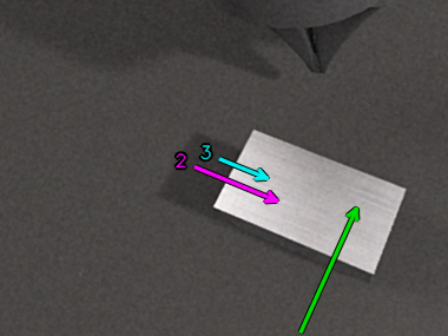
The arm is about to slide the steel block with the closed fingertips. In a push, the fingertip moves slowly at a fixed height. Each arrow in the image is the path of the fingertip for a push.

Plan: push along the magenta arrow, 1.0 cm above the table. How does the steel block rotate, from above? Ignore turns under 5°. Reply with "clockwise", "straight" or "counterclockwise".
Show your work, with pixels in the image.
The push goes from [195, 167] to [276, 200].
In the image, it goes mostly right.
The center of mass is at [315, 211]. Projected to the push's height, it's at [317, 217].
The push's line passes through the center of mass.
Pushing right, through the center of mass, slides it with almost no turn.
Answer: straight
